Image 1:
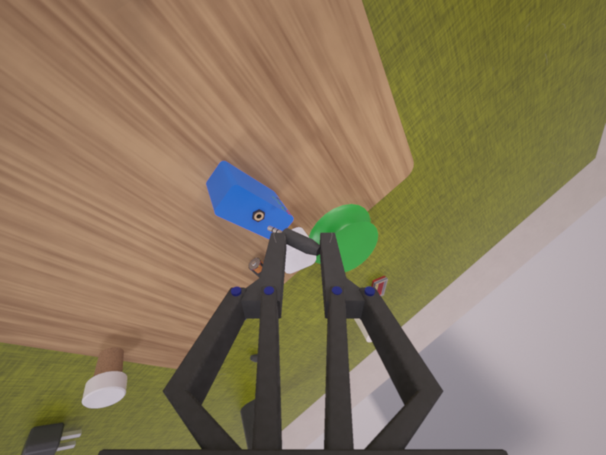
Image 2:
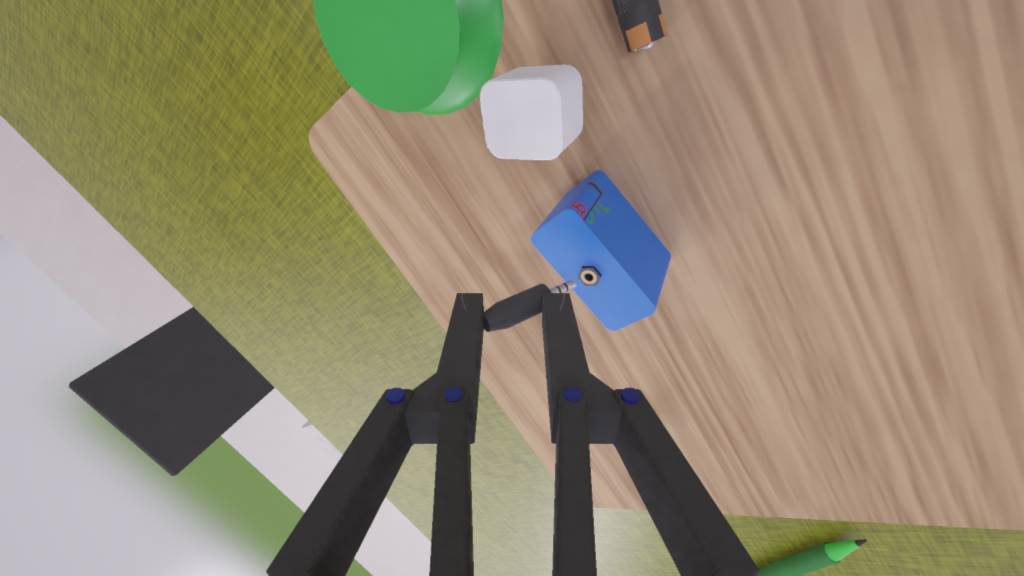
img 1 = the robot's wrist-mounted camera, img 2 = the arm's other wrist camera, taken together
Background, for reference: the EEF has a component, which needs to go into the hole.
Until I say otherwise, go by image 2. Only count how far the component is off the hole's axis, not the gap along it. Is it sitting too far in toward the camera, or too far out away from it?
Too far in toward the camera

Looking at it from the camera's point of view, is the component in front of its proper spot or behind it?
front

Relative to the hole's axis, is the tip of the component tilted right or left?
Right

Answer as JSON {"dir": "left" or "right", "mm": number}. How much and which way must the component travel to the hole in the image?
{"dir": "right", "mm": 4}

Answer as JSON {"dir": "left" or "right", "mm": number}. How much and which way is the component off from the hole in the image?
{"dir": "left", "mm": 4}
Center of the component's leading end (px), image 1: [268, 227]
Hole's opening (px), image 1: [258, 216]
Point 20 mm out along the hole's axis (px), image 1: [267, 232]
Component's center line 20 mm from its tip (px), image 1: [292, 238]
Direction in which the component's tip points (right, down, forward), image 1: [-0.82, -0.35, 0.46]
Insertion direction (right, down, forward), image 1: [-0.41, -0.55, 0.73]
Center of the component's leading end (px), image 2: [573, 283]
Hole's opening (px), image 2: [588, 277]
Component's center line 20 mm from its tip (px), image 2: [532, 301]
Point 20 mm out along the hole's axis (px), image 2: [573, 305]
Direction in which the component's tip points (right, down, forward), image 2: [0.82, -0.34, 0.47]
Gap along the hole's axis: 11 mm
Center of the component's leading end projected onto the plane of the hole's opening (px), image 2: [582, 268]
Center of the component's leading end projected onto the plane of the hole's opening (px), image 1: [263, 219]

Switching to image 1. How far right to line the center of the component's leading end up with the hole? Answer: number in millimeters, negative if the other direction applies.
-2
